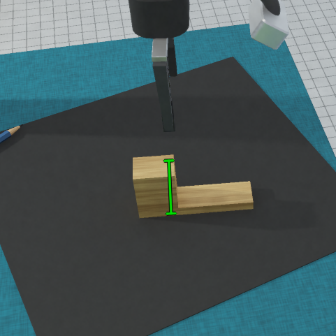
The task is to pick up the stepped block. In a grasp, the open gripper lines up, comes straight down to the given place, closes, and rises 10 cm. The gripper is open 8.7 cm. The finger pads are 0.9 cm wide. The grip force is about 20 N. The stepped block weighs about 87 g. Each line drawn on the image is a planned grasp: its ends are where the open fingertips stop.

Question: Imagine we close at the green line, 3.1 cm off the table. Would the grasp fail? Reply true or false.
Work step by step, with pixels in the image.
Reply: Open fingertips: (168, 160) and (171, 213)
Way in: clear.
The fingers overlap it by 3.5 cm from their tips.
Width at the pads: 3.4 cm
Once gripped, the pads press on it head-on.
Weight: about 87 g
Center of mass: (171, 189), 0.2 cm horizontally from the middle of where it's gripped
The pads can hold that.
Answer: false
